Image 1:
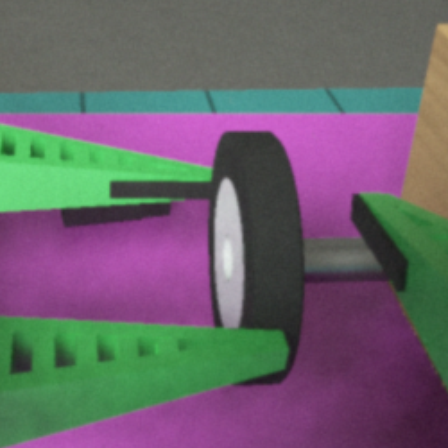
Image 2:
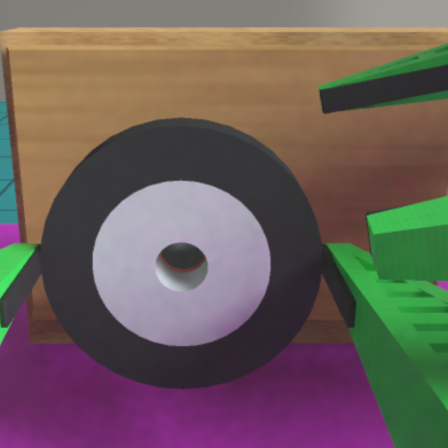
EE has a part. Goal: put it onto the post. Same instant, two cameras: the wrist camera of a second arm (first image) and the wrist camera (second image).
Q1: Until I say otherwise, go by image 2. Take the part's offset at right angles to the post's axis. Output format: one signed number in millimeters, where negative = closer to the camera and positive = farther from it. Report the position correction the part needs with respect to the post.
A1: 1.5

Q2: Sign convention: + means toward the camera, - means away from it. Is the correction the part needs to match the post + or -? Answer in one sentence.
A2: The correction is -.
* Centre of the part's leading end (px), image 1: [271, 256]
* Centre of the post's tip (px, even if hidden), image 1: [294, 261]
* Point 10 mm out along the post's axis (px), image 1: [247, 262]
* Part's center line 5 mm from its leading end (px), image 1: [248, 257]
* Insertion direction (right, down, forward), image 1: [1.00, -0.02, 0.10]
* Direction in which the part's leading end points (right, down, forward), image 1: [1.00, -0.02, 0.10]
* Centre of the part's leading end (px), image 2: [182, 249]
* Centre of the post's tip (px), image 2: [183, 247]
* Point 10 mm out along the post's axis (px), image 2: [181, 265]
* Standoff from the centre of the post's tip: 5.1 mm
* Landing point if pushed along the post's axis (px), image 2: [183, 240]
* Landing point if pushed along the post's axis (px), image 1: [295, 255]

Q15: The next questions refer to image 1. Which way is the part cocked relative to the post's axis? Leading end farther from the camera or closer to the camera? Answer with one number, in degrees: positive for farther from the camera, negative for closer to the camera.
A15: 0
